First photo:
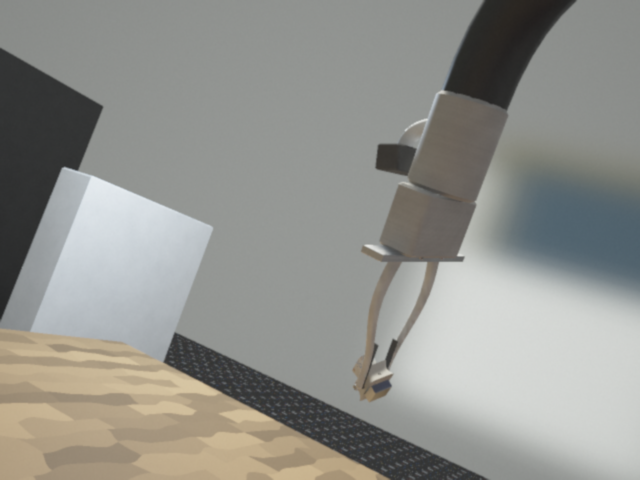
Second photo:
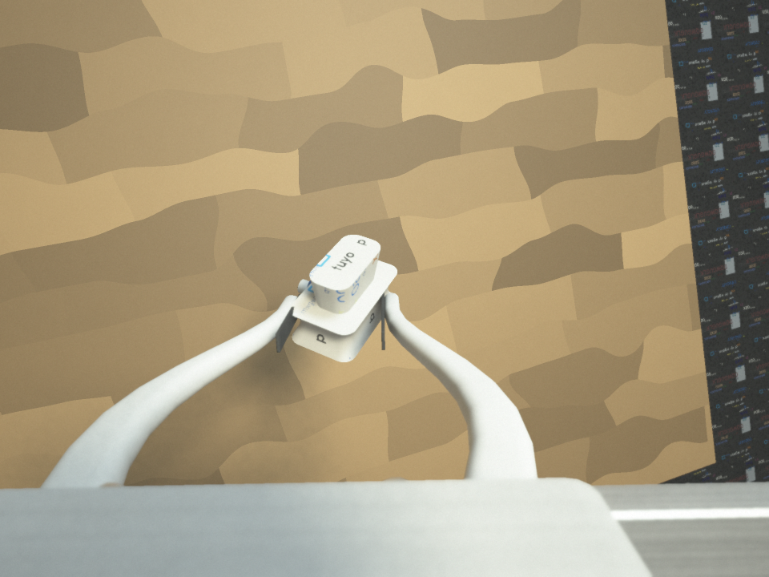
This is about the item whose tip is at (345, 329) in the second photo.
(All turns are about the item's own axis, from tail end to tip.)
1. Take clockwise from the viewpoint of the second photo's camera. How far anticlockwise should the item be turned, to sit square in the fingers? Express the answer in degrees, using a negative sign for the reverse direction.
26

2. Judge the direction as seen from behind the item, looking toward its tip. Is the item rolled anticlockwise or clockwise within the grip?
clockwise
